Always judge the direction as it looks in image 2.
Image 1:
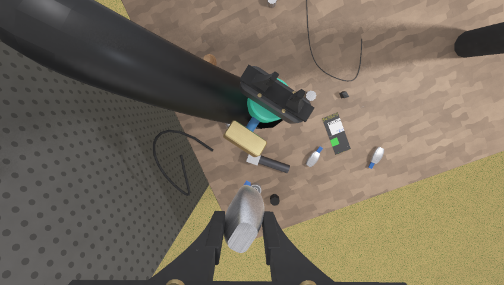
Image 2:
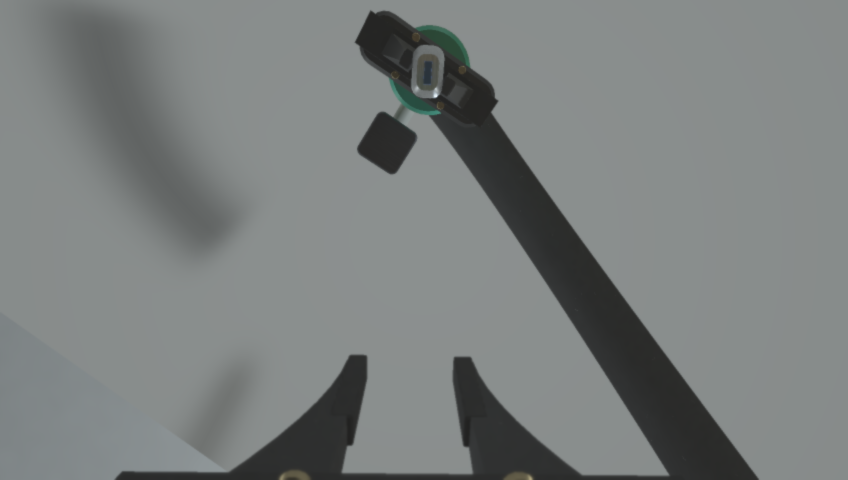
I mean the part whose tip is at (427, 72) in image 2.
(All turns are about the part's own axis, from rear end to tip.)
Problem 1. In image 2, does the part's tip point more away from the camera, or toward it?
toward
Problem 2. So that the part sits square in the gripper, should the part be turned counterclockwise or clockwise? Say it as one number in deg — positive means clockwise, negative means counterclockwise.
29
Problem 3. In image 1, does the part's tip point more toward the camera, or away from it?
away
